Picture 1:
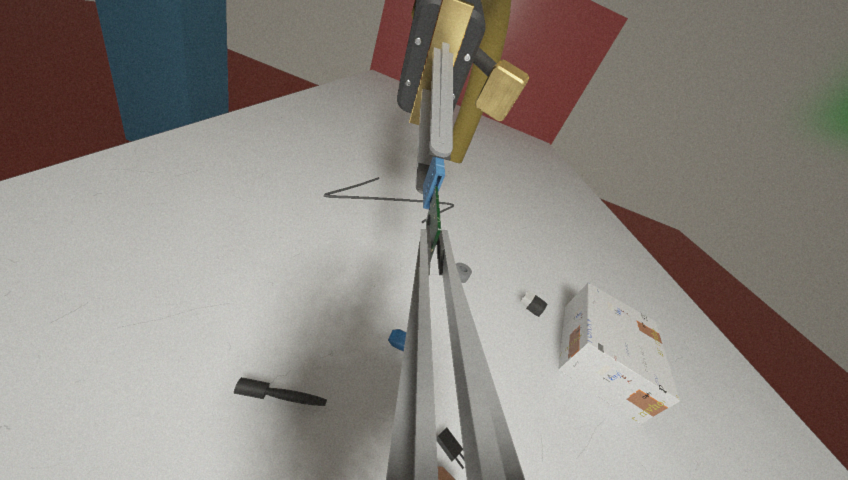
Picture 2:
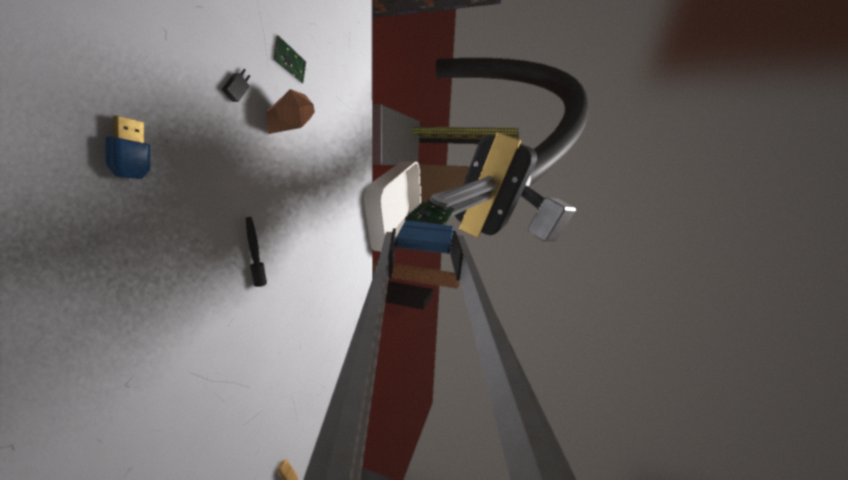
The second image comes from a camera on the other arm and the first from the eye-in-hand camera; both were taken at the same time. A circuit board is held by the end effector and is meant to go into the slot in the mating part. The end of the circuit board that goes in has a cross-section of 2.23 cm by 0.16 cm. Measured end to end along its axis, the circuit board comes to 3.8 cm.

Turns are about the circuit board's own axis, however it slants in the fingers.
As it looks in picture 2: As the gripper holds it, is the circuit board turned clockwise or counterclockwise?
counterclockwise
